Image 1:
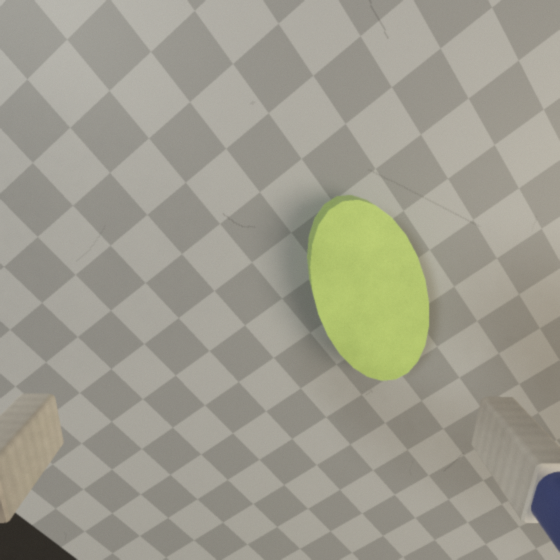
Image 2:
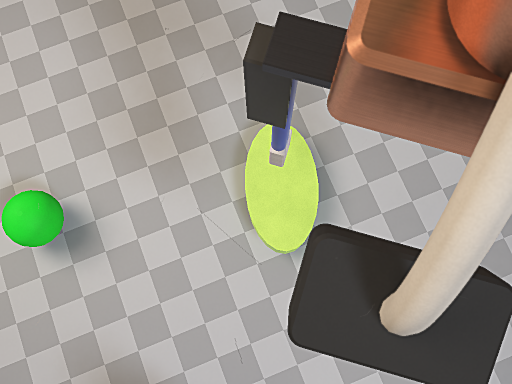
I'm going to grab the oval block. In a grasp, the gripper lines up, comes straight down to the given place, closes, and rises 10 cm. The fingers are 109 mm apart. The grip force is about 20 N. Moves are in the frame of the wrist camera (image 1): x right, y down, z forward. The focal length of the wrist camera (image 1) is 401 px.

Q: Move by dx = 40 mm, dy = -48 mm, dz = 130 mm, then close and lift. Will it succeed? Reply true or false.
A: true

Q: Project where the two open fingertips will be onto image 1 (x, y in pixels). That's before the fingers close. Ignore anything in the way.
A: (251, 259) and (436, 261)

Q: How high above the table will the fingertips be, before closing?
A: 5 mm
